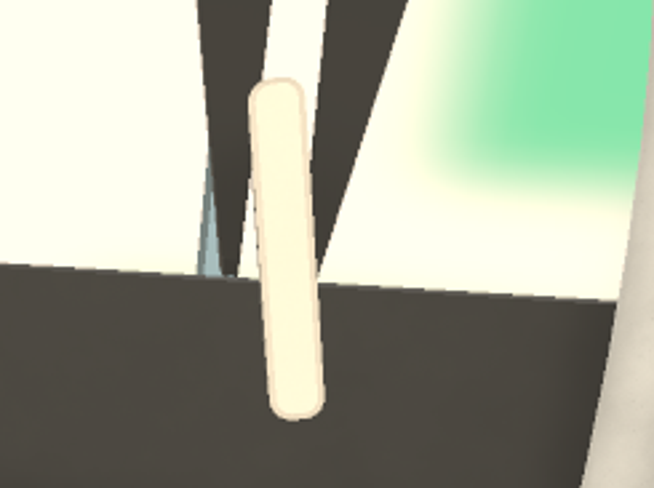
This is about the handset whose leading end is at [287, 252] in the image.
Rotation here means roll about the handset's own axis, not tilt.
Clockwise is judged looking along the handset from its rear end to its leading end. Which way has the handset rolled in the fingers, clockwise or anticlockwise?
Clockwise

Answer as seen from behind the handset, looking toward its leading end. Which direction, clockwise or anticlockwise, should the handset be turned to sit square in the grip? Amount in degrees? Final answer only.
Anticlockwise, 11 deg

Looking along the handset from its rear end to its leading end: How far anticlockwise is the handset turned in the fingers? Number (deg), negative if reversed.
-11

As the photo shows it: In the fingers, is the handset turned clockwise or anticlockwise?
Anticlockwise
